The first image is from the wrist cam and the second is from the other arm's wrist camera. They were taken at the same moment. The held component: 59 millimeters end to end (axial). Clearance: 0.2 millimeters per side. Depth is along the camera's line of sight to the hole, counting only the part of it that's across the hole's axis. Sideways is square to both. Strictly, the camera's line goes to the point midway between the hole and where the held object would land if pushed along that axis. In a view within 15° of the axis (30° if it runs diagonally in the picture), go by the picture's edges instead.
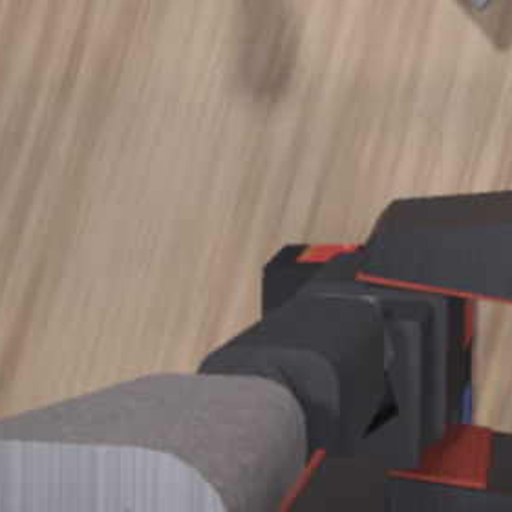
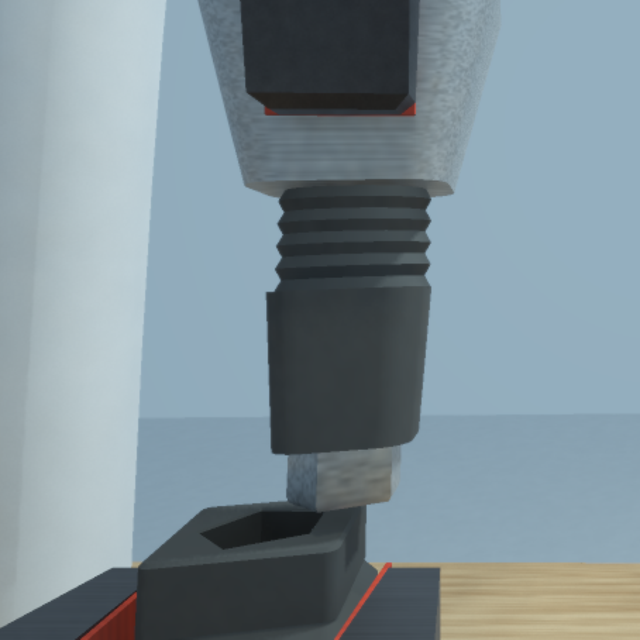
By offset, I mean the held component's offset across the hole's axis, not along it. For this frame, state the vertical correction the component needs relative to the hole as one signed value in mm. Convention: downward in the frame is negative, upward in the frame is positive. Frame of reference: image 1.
-8.8 mm
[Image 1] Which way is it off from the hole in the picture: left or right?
Right
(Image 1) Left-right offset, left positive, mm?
-0.7 mm
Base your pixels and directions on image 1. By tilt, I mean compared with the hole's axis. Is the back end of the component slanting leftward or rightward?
It slants leftward.
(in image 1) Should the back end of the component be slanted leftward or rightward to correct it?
It should be slanted rightward.
